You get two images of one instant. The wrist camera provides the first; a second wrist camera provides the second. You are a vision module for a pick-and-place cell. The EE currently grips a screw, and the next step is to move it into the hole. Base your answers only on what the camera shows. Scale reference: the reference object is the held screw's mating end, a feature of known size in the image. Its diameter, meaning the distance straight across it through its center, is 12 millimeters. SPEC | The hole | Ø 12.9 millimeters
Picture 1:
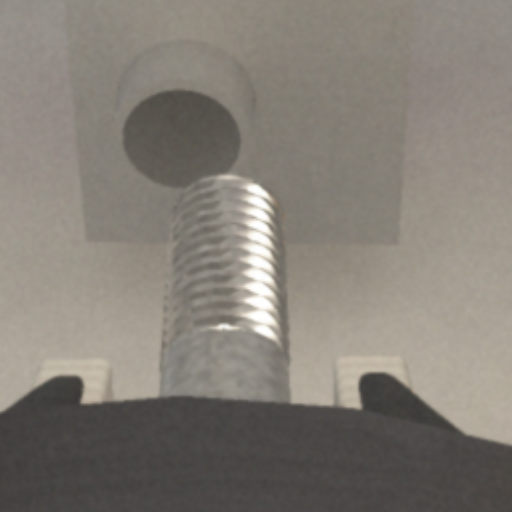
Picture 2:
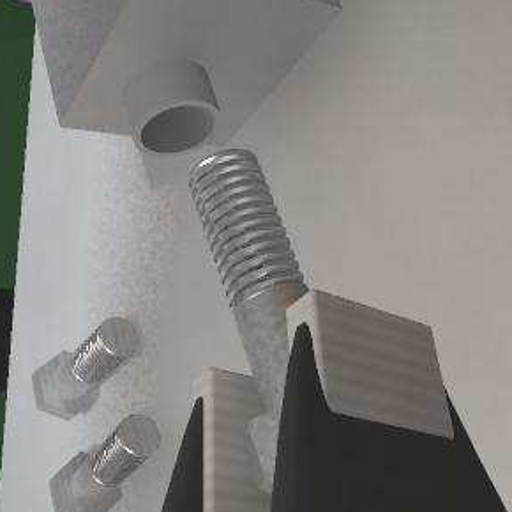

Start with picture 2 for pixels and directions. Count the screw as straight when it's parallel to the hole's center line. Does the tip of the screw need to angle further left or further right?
Further right

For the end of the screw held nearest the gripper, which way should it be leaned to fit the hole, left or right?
left

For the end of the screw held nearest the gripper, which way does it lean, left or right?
right

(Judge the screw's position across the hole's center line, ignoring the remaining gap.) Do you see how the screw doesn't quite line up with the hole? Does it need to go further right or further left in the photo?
It needs to go further left.

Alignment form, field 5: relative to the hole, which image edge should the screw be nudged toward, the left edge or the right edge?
Left edge

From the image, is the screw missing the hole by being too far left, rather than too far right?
No

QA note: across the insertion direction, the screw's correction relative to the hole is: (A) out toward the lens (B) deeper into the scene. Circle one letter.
B

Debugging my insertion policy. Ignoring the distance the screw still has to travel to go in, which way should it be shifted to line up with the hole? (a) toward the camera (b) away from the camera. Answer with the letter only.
b

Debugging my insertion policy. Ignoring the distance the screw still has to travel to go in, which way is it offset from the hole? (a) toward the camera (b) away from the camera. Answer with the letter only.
a
